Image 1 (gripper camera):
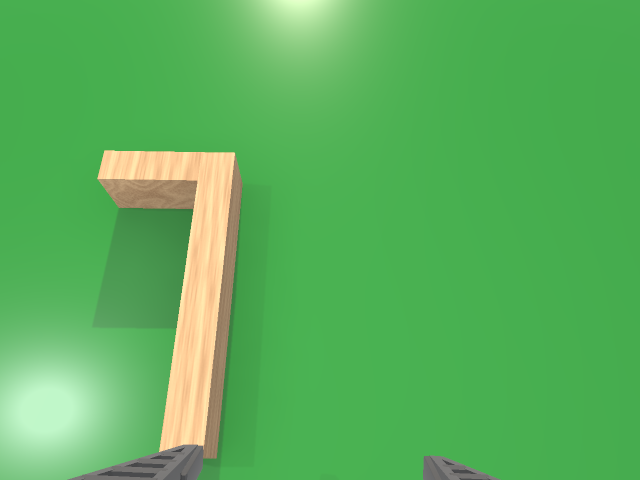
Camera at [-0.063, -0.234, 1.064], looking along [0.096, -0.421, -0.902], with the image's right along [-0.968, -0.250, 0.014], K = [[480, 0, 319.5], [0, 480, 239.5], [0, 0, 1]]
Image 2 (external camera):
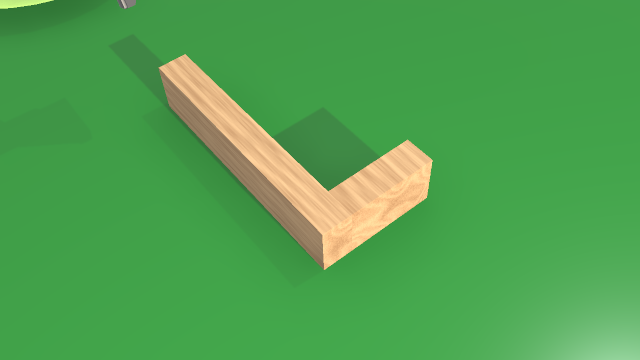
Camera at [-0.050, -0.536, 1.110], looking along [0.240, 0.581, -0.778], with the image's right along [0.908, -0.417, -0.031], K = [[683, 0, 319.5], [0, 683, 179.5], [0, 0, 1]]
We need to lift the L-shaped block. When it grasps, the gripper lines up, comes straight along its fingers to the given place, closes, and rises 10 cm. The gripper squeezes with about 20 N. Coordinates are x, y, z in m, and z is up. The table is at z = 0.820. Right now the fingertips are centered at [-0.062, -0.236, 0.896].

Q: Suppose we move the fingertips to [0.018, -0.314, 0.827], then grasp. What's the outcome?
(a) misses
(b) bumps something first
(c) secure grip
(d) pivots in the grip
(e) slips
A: c

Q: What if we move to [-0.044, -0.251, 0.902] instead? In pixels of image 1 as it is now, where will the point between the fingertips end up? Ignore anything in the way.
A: [269, 395]

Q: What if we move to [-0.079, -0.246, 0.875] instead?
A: [365, 446]

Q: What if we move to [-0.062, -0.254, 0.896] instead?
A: [326, 405]

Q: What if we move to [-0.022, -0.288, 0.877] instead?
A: [249, 298]

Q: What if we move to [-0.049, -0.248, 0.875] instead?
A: [287, 419]

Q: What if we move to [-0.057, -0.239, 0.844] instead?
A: [303, 452]
